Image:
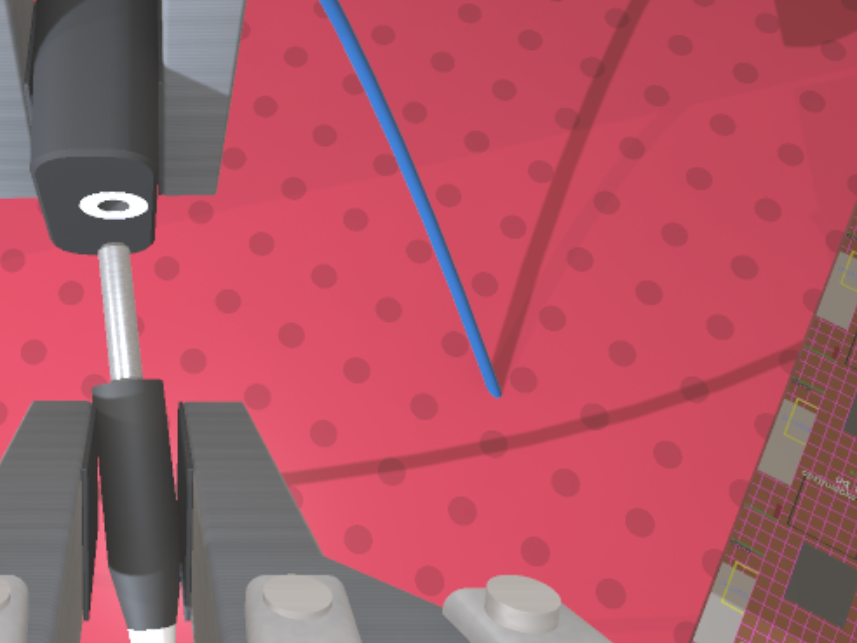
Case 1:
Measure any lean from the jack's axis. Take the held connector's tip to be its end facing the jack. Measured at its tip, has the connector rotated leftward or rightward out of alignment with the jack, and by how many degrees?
Leftward, 6°

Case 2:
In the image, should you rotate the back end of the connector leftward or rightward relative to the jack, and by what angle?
Leftward, 6°

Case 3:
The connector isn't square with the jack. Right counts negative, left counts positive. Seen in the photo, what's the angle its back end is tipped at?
-6°

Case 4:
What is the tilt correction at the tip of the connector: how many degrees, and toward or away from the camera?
3° away from the camera
